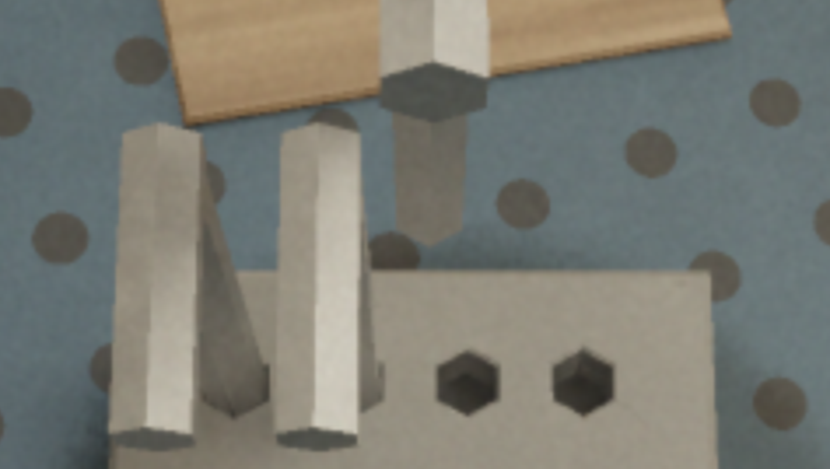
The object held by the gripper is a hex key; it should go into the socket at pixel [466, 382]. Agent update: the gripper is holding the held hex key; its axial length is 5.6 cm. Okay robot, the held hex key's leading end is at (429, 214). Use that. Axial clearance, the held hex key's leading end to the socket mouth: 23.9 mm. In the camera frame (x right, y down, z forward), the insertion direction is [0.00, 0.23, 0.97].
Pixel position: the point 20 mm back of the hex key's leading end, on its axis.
(430, 93)
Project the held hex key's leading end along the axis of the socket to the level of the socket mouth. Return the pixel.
(429, 312)
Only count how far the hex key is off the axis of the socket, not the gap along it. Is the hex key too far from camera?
Yes
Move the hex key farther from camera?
No
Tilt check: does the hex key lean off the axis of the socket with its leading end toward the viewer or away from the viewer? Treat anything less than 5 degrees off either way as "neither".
neither
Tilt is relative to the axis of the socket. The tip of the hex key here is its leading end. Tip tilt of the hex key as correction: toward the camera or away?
As correction, the tip should be tilted 2.4° away from the camera.
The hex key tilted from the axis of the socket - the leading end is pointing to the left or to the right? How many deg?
0.3 degrees left
